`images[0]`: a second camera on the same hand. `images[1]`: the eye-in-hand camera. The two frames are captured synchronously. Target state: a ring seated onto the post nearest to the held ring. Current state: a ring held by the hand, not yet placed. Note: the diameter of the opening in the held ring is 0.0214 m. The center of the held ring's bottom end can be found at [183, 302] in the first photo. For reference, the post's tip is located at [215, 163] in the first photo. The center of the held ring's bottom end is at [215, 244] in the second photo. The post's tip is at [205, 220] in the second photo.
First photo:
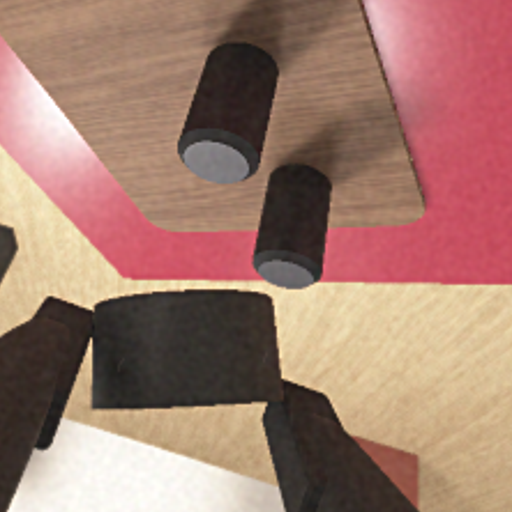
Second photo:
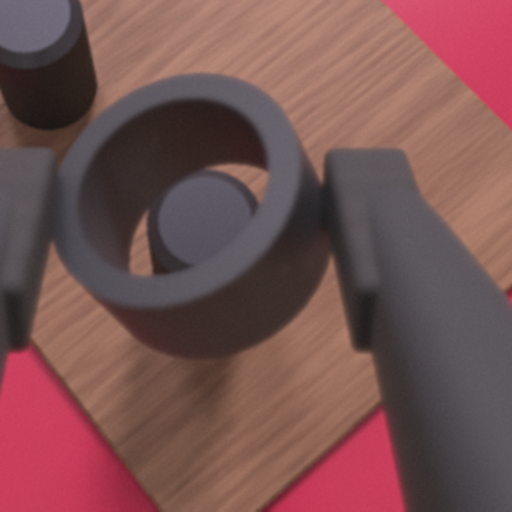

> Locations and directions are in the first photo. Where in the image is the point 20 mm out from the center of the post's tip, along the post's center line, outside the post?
[193, 243]

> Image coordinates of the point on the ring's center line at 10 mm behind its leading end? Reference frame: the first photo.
[186, 372]

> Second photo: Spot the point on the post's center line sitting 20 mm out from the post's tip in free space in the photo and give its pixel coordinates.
[207, 179]

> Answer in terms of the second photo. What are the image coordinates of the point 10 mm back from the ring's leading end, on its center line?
[184, 202]

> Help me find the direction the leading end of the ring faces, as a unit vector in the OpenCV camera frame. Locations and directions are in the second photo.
[0.35, 0.53, 0.77]

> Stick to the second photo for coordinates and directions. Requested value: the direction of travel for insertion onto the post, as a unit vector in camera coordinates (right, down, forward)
[0.00, 0.36, 0.93]

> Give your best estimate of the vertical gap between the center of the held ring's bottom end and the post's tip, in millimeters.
38

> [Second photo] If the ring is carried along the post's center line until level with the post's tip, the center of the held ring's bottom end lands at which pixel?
[210, 311]

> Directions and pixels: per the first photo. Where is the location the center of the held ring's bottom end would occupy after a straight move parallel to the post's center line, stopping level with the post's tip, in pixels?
[231, 124]

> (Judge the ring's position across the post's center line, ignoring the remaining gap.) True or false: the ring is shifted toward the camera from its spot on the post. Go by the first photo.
True

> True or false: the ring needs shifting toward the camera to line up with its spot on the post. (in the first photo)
False

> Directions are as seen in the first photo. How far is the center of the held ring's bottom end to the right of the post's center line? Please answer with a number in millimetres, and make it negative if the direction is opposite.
+1

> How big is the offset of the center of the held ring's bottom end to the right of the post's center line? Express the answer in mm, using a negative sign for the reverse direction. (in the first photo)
+1

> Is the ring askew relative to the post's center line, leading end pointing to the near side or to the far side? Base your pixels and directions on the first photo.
Near side

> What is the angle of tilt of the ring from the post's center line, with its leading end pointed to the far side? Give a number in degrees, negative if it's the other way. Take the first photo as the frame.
-15.8

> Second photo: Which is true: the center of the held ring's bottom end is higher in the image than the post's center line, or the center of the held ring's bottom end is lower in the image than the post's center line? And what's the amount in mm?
14 mm lower
